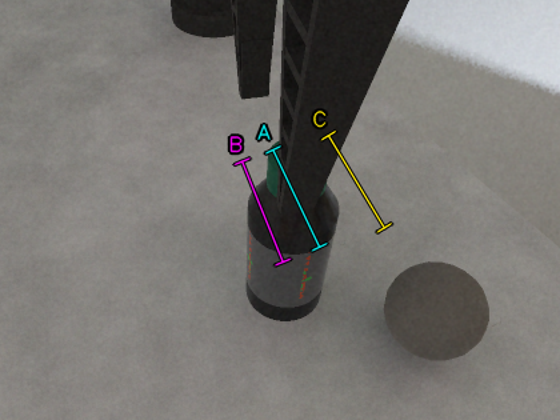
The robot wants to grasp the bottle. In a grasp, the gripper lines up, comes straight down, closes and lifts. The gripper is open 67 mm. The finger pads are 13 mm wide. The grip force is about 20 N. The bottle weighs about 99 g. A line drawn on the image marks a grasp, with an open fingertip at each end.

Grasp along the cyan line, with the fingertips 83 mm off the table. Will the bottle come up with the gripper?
Yes.
